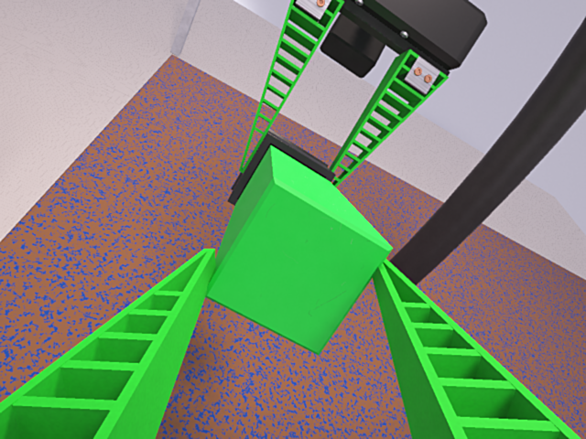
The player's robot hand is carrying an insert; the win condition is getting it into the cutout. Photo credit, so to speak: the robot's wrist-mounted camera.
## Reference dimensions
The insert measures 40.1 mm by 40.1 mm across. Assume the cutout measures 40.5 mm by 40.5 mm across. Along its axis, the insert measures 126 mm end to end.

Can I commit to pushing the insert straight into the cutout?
Yes. It's lined up and straight, so push it straight in.
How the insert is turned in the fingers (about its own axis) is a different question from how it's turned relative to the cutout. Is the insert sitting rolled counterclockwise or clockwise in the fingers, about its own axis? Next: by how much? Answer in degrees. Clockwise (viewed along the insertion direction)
29° clockwise
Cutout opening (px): [281, 188]
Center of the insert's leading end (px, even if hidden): [282, 193]
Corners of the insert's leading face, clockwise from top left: [271, 148], [326, 182], [293, 235], [238, 203]
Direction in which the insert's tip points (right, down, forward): [-0.07, -0.25, 0.97]
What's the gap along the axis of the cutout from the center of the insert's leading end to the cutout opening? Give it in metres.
Unclear from nearly end-on: about 0.000 to 0.026 m. A look from the side would settle it.
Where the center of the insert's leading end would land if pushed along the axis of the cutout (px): [281, 188]
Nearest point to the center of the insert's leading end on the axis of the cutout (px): [282, 193]
